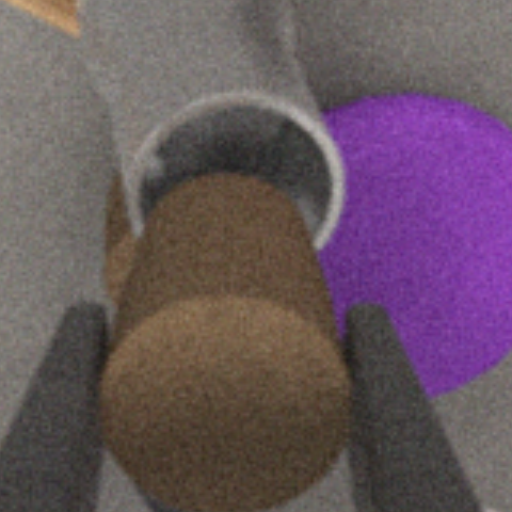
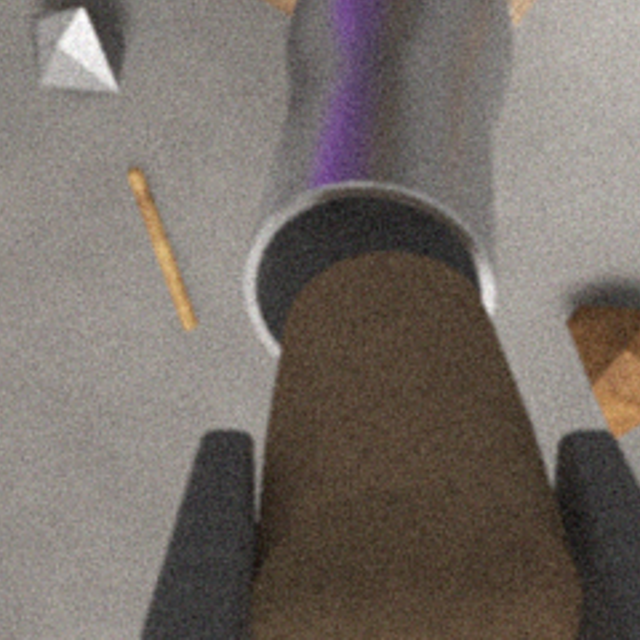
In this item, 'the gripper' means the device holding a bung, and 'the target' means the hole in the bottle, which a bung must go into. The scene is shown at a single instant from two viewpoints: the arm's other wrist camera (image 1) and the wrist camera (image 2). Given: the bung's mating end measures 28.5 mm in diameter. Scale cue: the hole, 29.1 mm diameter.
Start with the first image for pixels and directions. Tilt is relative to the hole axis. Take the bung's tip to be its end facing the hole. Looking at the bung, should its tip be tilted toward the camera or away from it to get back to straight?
toward
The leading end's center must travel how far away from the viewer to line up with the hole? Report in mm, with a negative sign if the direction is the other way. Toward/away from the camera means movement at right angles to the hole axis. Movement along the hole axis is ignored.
-2
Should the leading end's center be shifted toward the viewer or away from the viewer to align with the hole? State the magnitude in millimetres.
2 mm toward
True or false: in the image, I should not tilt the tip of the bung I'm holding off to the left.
False
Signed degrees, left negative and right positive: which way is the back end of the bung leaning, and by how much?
-7°
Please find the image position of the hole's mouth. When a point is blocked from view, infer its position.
x=236, y=195
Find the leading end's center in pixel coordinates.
x=225, y=253
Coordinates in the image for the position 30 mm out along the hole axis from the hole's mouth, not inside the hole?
x=267, y=297
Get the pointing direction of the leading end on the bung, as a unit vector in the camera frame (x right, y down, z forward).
[0.00, -0.33, 0.94]
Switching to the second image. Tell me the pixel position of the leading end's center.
x=387, y=339
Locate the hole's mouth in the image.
x=367, y=295
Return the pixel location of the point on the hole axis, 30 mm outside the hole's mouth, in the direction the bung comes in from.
x=346, y=461
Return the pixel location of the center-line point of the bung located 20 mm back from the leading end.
x=400, y=462
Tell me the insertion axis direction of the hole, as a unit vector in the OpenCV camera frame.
[0.13, -0.37, 0.92]
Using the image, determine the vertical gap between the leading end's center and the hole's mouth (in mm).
12
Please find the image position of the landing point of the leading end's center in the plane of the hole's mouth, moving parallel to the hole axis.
x=393, y=279
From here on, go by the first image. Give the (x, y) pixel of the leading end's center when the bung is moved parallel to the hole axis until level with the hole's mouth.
x=215, y=213
